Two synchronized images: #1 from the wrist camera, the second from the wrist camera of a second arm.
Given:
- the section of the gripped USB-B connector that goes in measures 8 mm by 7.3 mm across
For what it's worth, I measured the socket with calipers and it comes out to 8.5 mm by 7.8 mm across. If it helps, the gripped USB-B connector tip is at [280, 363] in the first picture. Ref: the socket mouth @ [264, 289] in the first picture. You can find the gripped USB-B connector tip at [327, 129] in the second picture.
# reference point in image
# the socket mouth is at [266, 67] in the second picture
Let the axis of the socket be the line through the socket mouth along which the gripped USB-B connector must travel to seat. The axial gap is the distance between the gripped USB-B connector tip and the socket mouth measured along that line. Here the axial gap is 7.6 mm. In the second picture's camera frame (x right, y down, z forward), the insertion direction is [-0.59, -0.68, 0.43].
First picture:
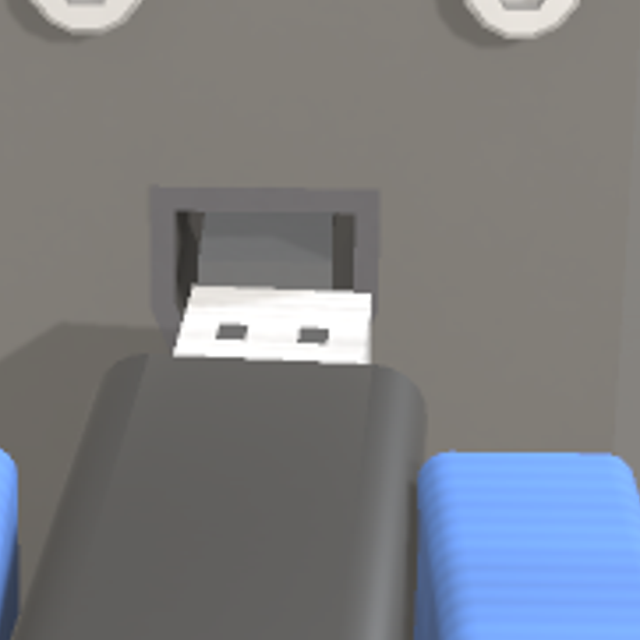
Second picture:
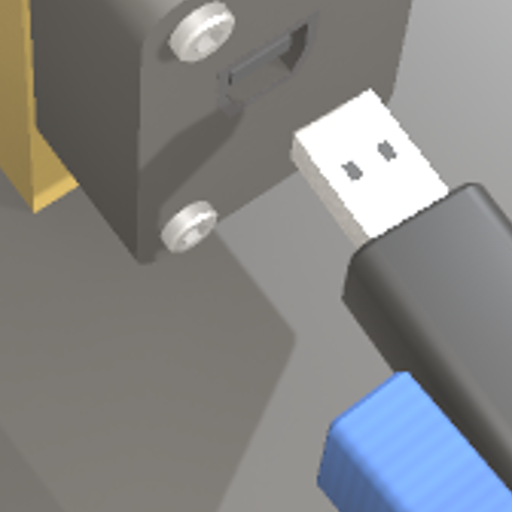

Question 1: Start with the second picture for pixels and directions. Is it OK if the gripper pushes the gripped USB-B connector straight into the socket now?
No. Swing the gripped USB-B connector's back end 2.7° right, pivoting on its tip. Move the gripped USB-B connector 0.0007 m left and 0.0010 m closer to the camera. Then push it straight in.
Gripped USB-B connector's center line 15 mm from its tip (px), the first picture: [253, 500]
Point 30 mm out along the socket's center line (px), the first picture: [242, 563]
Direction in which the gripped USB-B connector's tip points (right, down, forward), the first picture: [0.10, -0.45, 0.89]
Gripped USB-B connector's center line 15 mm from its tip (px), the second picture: [429, 265]
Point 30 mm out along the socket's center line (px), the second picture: [484, 332]
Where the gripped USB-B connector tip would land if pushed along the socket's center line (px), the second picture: [275, 66]
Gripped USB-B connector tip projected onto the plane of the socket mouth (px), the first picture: [284, 303]
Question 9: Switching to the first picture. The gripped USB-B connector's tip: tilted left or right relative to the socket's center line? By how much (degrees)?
2.9° right
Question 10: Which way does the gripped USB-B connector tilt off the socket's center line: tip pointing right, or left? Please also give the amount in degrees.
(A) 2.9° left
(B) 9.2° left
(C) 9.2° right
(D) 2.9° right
D
